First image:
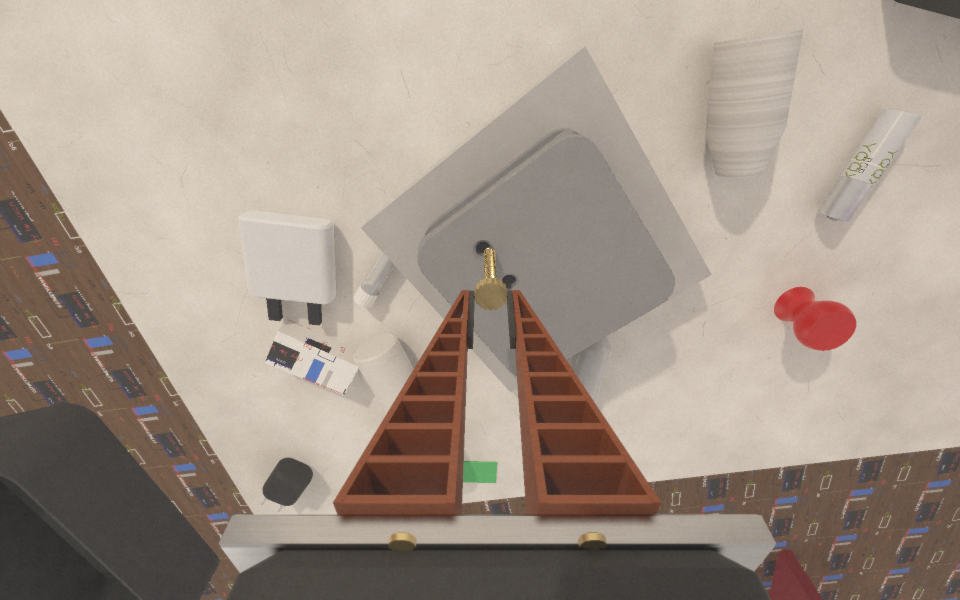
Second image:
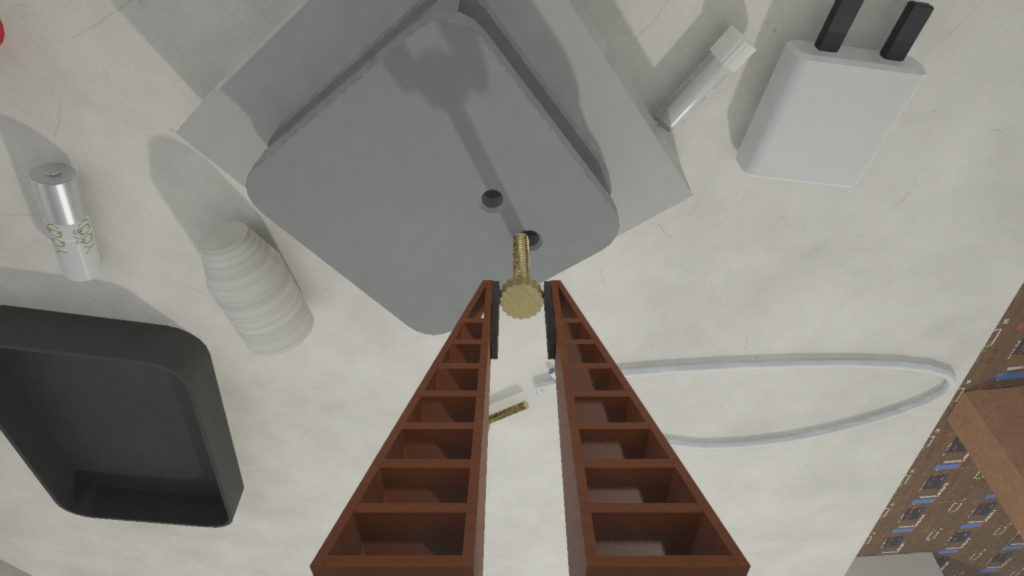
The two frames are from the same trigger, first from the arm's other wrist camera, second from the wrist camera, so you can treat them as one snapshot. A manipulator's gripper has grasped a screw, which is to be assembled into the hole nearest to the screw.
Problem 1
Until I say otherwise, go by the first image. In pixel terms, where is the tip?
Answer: x=489, y=252

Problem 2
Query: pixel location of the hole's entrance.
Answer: x=483, y=250

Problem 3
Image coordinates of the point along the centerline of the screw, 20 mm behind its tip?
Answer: x=490, y=277

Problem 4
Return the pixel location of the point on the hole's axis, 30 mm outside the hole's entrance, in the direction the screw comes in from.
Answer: x=483, y=279

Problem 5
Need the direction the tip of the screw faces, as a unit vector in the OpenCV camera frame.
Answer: [0.00, -0.58, 0.82]

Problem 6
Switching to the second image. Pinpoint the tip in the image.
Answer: x=520, y=239

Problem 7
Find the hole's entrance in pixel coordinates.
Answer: x=529, y=240

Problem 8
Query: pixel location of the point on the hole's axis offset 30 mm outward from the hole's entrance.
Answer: x=531, y=308

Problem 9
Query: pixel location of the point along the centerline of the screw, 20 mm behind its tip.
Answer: x=521, y=275

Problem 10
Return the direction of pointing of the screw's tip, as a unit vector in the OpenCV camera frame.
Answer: [0.00, -0.59, 0.80]

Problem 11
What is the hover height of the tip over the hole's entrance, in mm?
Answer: 0.5

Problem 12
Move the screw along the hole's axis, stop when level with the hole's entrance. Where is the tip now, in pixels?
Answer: x=520, y=238

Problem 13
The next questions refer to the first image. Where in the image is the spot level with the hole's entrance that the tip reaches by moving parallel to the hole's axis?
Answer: x=489, y=252

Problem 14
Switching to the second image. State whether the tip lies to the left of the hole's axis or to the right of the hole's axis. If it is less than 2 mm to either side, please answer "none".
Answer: left

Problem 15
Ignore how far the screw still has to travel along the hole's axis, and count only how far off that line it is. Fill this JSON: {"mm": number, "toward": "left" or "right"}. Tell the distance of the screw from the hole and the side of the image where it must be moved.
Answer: {"mm": 2.6, "toward": "right"}

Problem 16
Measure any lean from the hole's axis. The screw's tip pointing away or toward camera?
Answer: away

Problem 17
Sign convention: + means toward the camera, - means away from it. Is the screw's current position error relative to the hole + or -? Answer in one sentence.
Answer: The error is +.

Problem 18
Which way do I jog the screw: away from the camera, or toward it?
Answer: away

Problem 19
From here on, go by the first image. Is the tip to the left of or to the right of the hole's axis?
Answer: right

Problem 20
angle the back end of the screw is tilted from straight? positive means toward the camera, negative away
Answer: -7.9°

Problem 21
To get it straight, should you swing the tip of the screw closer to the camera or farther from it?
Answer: farther

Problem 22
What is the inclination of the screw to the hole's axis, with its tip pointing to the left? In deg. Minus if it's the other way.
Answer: 0.1

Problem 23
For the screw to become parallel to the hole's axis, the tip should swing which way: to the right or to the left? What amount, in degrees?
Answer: 0.1° right

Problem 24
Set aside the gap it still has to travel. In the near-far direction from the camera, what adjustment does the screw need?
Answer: Move it nearer the camera.

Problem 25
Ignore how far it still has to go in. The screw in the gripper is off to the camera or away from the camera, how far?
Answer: Away from the camera, 1.0 mm.
